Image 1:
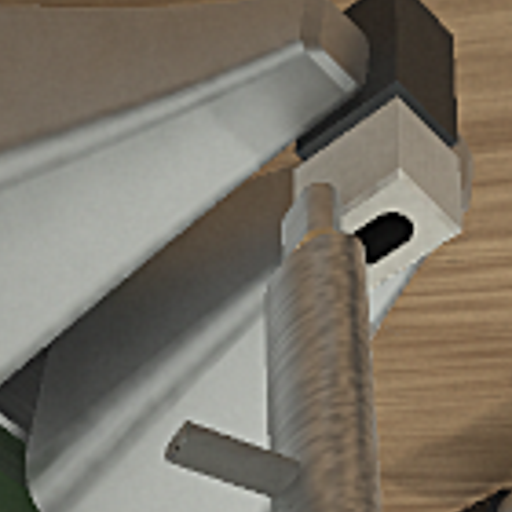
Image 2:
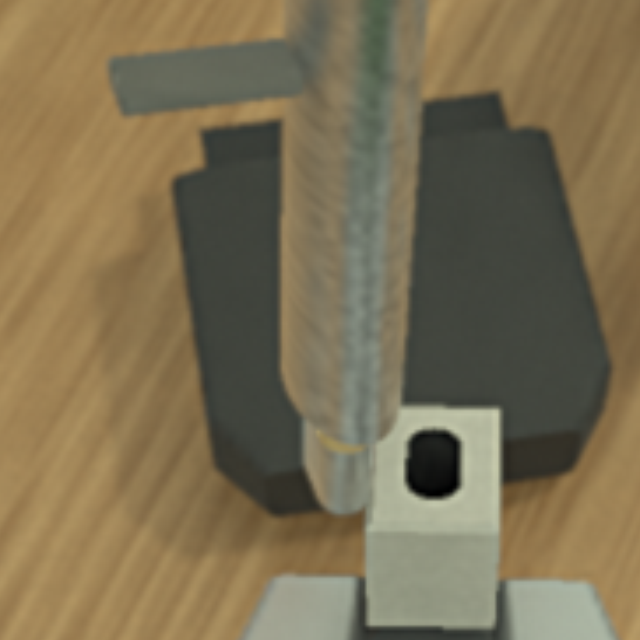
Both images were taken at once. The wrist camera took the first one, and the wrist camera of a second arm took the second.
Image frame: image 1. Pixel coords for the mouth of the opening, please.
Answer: (377,239)

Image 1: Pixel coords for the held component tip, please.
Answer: (311,209)

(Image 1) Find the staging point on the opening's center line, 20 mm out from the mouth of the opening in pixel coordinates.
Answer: (380,451)

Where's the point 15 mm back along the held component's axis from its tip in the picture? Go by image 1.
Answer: (318,371)

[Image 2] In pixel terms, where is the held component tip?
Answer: (336,480)

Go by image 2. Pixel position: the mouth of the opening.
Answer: (434,463)

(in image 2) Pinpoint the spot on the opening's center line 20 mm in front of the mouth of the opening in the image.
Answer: (440,148)

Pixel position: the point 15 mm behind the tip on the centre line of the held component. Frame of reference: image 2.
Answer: (345,252)

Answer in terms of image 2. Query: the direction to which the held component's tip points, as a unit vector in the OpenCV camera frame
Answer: [-0.07, 0.65, 0.76]

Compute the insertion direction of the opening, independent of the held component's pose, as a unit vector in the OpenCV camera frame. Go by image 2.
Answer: [-0.02, 0.64, 0.77]

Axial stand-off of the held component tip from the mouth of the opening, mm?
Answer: 0.2 mm

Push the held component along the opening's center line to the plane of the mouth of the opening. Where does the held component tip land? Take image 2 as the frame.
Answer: (336,483)

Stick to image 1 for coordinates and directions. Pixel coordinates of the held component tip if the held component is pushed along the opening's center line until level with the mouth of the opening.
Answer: (311,207)

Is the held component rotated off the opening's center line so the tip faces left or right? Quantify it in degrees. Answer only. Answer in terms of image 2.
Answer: 3° left

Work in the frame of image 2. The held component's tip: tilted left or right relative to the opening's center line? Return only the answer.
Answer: left

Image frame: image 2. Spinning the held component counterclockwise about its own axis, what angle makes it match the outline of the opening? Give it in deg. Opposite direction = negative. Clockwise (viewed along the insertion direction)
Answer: -19

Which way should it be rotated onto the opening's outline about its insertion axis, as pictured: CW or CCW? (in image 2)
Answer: CW

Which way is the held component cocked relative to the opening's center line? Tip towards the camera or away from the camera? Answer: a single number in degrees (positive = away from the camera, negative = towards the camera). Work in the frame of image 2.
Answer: 0

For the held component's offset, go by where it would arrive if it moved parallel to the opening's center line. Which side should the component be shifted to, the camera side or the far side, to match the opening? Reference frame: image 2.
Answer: The far side, 1.5 mm.

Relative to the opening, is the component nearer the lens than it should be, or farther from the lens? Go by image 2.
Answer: Nearer

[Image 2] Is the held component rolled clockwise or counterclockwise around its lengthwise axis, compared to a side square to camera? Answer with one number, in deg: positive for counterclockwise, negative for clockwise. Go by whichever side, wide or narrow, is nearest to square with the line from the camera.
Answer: 18

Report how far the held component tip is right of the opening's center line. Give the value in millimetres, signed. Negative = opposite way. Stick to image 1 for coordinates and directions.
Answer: -4.6

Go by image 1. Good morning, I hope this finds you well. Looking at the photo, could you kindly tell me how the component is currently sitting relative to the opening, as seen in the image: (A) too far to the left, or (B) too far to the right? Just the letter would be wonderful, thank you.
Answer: A

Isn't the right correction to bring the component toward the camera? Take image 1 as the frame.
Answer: No

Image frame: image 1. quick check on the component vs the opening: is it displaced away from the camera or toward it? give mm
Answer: toward the camera, 2.8 mm
